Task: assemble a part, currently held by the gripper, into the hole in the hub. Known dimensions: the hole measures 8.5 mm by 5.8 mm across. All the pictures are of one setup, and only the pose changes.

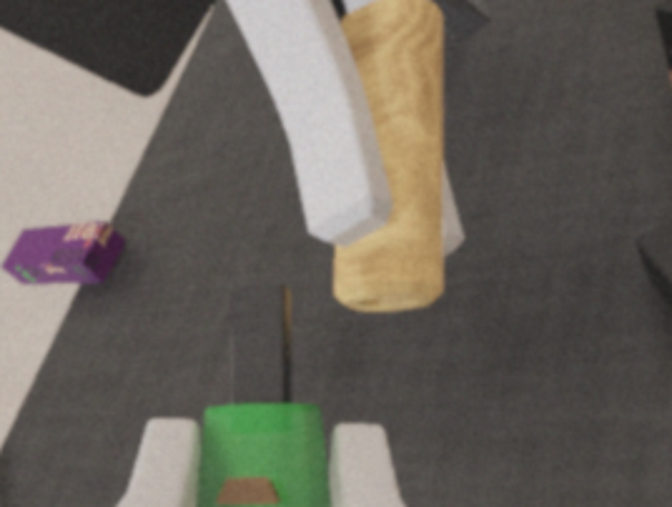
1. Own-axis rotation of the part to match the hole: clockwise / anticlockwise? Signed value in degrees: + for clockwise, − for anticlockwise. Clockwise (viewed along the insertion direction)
-27
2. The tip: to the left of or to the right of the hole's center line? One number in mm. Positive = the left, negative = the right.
18.7
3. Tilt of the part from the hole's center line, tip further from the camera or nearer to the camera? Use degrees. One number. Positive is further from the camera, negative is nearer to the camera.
2
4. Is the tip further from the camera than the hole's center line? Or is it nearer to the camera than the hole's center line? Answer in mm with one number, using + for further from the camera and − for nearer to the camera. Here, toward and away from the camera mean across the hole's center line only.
-20.7
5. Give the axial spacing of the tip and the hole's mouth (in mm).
3.2

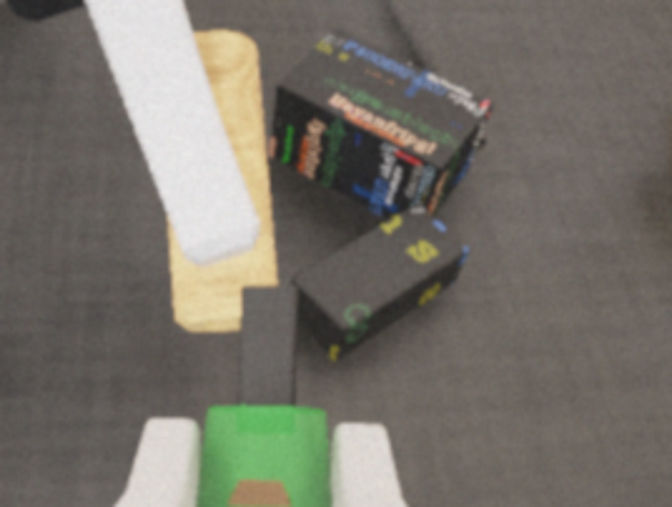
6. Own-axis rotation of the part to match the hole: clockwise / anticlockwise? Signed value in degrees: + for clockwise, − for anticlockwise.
4
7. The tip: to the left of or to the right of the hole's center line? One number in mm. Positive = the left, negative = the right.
-6.2
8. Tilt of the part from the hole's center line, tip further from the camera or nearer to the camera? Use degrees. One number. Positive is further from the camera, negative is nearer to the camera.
0
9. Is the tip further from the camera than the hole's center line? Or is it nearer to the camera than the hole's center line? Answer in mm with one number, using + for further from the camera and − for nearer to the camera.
-26.2
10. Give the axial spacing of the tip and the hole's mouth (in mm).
0.9

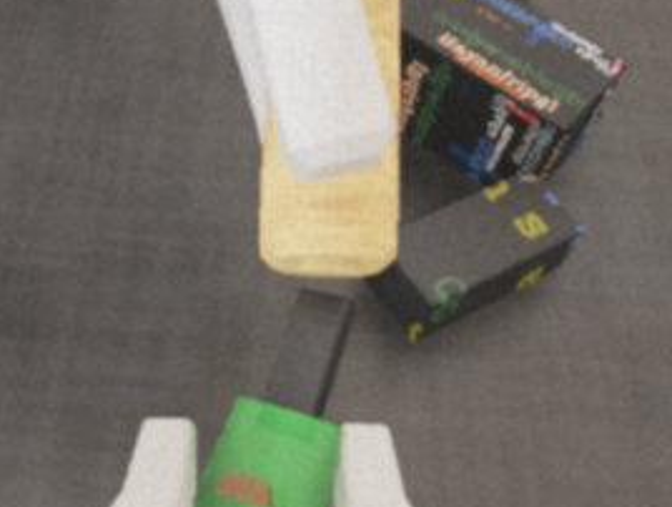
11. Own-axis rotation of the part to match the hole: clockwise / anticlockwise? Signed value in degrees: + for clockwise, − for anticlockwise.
24
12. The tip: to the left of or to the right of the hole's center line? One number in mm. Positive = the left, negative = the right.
0.1
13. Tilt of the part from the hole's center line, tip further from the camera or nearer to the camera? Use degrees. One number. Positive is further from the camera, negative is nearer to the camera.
0
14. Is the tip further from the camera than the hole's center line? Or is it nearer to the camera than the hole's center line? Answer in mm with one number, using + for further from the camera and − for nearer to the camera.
6.3
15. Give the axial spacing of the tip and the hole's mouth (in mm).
2.7

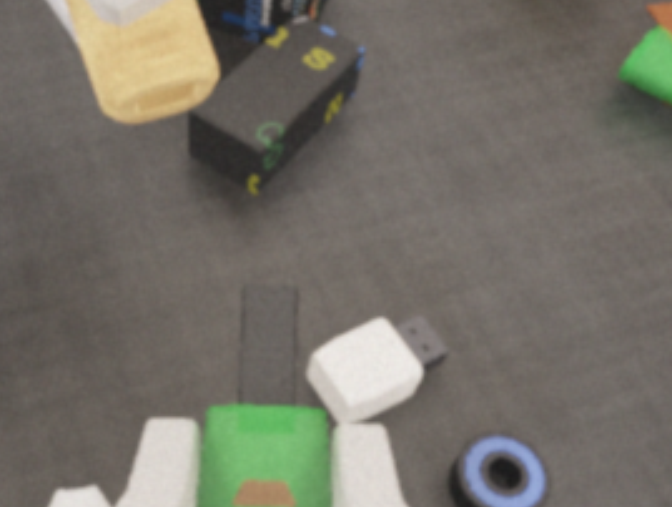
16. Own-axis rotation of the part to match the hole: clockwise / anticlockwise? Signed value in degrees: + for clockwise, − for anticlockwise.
7
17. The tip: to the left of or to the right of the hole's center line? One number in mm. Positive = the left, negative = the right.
-4.7
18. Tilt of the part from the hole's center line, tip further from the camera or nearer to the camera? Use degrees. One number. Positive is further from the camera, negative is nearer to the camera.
6
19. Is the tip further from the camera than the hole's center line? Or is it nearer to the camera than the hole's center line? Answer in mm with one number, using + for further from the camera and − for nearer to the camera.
-4.0
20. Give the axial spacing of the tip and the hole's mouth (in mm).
30.5

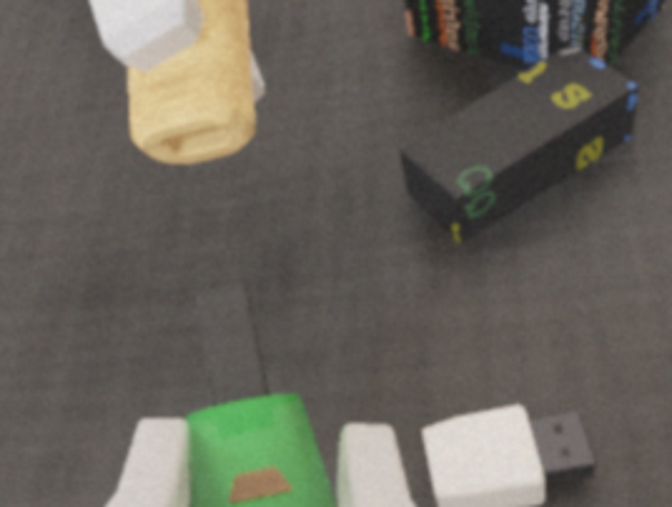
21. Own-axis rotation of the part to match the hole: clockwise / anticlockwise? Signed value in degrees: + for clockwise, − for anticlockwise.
-23
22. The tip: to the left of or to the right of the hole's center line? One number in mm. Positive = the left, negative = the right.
-2.1
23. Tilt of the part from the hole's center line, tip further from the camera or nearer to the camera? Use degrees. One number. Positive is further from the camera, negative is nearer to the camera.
3
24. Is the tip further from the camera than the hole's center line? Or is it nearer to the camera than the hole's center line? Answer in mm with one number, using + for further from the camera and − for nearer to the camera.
1.7
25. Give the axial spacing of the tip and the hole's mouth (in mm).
21.2

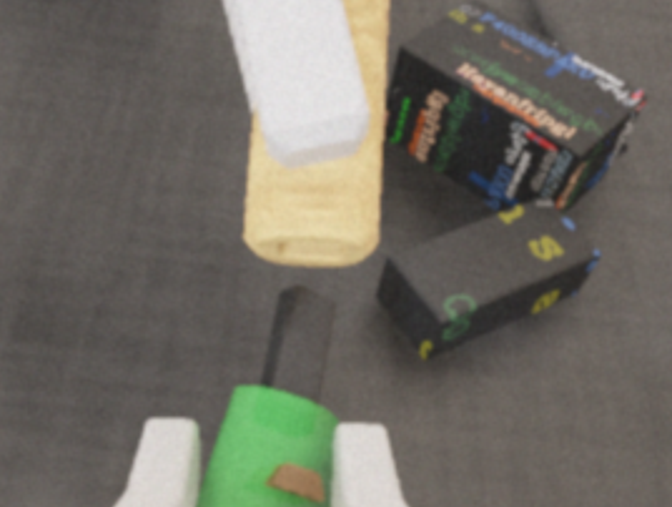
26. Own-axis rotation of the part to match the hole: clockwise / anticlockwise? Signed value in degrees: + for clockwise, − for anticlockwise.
-34
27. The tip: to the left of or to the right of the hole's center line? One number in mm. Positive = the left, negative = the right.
0.2
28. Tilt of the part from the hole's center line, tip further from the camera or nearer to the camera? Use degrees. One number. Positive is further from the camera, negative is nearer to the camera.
9
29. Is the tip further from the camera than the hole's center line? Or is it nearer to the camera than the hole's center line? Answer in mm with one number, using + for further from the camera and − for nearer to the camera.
9.3
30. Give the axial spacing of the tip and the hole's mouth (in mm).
3.4

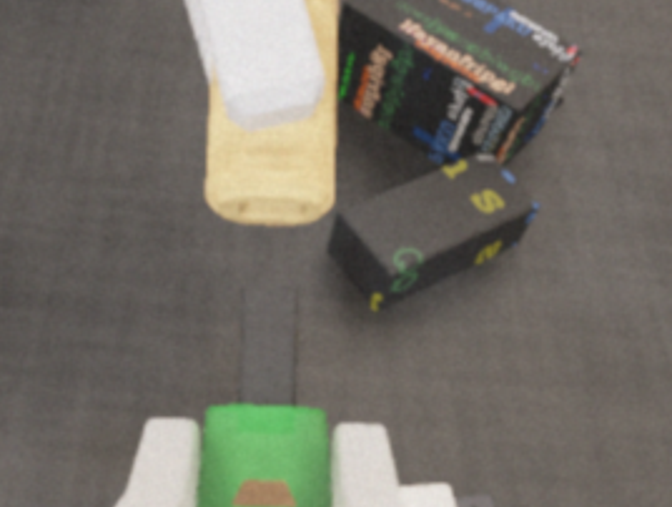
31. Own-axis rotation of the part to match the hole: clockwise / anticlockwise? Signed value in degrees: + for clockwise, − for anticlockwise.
0
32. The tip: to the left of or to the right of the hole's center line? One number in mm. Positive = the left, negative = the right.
0.0
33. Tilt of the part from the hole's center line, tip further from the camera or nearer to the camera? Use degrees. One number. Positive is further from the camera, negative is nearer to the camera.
0
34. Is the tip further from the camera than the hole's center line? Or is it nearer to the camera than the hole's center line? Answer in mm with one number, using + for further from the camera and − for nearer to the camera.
0.0
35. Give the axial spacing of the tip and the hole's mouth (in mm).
10.9

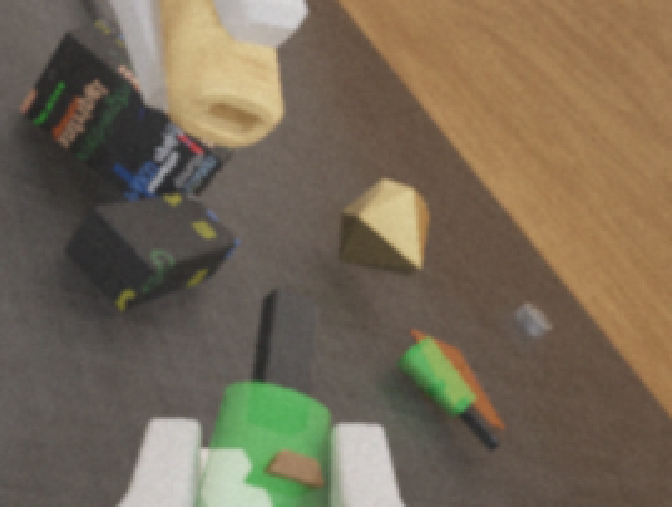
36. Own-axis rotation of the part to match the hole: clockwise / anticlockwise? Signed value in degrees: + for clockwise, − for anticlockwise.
7
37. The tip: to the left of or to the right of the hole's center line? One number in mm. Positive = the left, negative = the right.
-5.9
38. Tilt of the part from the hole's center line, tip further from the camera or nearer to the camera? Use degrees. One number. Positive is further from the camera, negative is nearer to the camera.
10
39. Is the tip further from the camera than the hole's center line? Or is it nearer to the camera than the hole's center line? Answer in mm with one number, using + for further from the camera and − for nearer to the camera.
4.6
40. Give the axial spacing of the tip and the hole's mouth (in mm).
27.6
